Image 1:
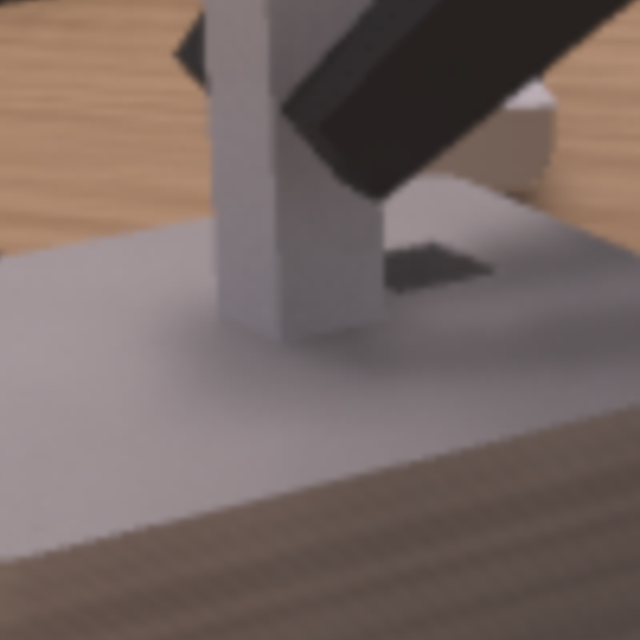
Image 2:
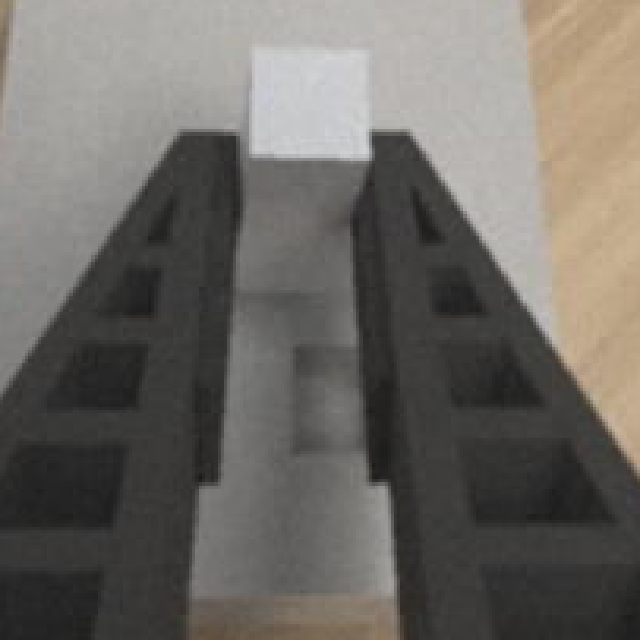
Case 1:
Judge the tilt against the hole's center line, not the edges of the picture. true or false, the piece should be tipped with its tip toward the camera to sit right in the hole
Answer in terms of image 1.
false
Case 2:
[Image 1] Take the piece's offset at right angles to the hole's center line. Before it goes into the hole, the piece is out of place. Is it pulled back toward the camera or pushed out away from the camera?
Pulled back
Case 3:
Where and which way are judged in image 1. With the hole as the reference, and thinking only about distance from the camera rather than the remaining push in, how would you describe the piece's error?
Closer to the camera than the target
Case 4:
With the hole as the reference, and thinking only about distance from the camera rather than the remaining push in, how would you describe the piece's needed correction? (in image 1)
Further from the camera
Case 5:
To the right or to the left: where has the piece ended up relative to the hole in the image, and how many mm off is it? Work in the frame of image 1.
To the left, 8.7 mm
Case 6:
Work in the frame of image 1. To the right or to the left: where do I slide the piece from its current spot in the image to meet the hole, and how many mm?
To the right, 8.7 mm
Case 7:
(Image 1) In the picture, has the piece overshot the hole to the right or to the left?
It has overshot to the left.
